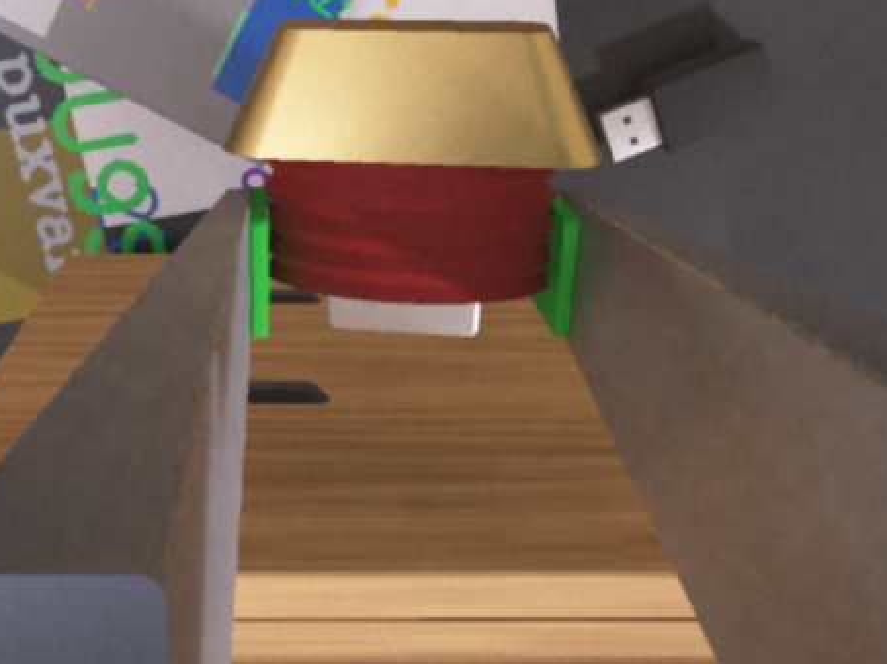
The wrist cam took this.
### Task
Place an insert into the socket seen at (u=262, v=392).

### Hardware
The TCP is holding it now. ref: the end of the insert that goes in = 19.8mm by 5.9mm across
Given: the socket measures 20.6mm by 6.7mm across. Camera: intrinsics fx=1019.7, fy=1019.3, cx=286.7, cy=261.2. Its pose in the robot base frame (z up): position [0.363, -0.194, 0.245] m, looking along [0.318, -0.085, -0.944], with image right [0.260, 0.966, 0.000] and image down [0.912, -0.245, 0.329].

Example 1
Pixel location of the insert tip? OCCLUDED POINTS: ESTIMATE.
(402, 324)
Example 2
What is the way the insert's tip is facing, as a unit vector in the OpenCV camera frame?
[0.00, 0.95, 0.32]
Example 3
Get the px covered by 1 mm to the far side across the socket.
2.7
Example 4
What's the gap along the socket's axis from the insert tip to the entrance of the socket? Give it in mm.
24.5 mm
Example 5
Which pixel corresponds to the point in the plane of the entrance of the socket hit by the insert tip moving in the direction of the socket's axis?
(396, 483)
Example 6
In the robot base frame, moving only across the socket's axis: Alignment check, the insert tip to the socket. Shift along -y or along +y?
-y
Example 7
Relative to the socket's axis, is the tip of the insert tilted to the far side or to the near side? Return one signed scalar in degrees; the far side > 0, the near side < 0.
-1
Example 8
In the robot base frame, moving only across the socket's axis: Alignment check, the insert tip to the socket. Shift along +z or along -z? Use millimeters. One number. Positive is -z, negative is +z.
28.7
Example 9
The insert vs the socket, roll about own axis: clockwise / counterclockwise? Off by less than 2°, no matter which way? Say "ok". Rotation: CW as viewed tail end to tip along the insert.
Clockwise
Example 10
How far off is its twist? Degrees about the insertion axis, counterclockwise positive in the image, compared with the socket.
-9
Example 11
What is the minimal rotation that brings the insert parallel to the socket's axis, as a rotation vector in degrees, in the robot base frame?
[0, 1, 0]
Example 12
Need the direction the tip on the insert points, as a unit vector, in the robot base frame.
[0.97, -0.26, 0.01]
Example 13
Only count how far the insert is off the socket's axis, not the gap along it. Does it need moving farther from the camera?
Yes.
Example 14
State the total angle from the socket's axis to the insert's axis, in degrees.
1°
